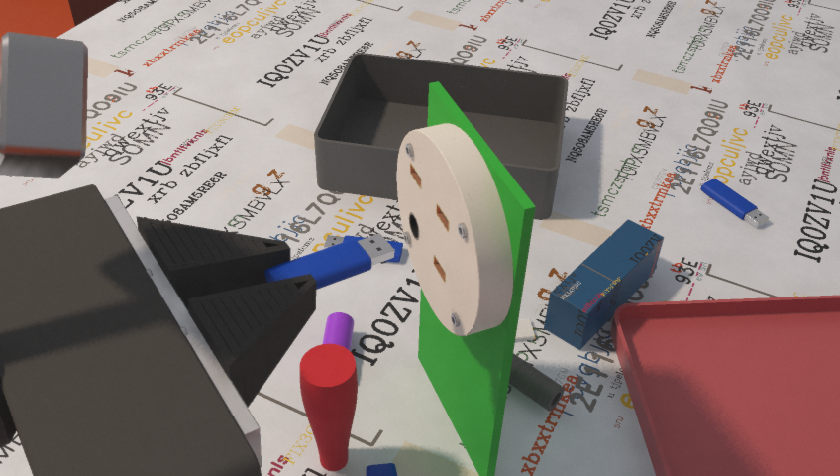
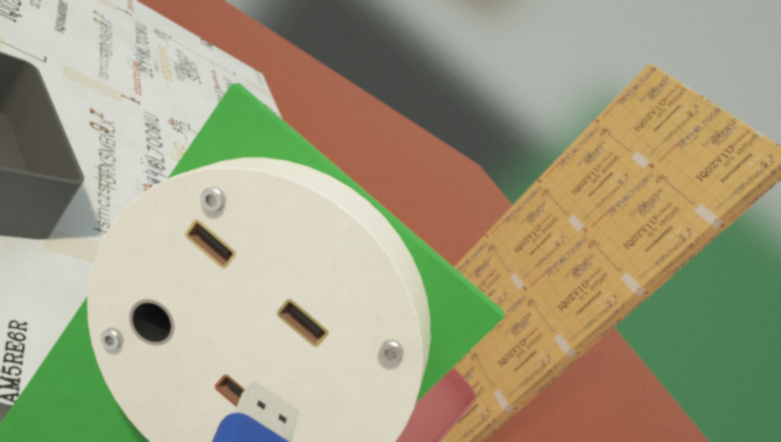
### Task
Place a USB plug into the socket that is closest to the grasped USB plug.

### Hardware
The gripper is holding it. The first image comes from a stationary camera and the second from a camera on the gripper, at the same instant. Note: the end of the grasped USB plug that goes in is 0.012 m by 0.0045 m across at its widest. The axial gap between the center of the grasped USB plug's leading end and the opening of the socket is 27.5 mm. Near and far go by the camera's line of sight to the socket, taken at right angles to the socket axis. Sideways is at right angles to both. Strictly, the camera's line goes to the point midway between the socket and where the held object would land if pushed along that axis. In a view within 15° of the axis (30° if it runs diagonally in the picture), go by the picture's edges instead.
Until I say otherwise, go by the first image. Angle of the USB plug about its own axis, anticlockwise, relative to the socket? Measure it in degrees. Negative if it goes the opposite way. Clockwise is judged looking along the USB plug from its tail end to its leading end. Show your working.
Across its leading end, its midline runs from (379, 237) to (394, 253)
Matched to the socket, that would run from (379, 237) to (394, 253)
So it's rolled about 0°
So: 0
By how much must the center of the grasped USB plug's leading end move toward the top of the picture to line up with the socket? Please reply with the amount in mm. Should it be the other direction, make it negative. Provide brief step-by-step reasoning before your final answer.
Leading end at (387, 245), socket at (442, 217)
Gap along the axis ≈ 27.5 mm
Pushed straight in, it lands at (447, 230)
Its miss has a component of 13.3 px toward the bottom of the picture
Scale that way ≈ 2.33 px/mm
Offset = 13.3 / 2.33 = 5.7 mm
So: 5.7
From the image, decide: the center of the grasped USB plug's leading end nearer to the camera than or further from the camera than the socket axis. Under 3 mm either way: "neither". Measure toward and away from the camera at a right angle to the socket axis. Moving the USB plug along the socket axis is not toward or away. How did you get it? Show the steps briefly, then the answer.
The first image: leading end at (387, 245), socket at (442, 217)
The second image: leading end at (271, 401), socket at (302, 323)
Let g be the gap along the axis, d the offset away from the first image's camera, and s the offset downward in the first image
s ≈ 5.7 mm
In the first image it looks 25.3 mm out along the axis: 0.95 g + 0.33 d = 25.3
In the second image it looks 5.3 mm across the axis (right is positive): -0.74 d + 0.67 s = 5.3
Solving: g = 27.3 mm, d = -2.0 mm
So: neither
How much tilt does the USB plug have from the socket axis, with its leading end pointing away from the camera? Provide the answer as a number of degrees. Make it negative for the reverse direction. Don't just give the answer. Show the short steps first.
If it were straight, the USB plug would be seen about 75° from end-on
It's seen about 64° from end-on
Its tail end leans 75 - 64 = 11° nearer to the camera, so its leading end points further from the camera
So: 11
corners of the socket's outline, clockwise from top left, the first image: (437, 204), (448, 222), (448, 230), (436, 213)
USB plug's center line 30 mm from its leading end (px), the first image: (323, 267)
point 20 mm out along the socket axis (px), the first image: (399, 228)
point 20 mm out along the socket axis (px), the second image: (272, 360)
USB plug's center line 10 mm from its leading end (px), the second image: (261, 433)
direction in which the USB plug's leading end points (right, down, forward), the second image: [0.00, -0.32, 0.95]
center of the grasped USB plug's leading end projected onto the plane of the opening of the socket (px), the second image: (312, 343)
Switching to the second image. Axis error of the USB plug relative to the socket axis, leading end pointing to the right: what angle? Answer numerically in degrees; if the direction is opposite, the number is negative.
-11
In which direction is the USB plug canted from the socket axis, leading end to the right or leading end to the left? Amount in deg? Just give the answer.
left, 11 degrees
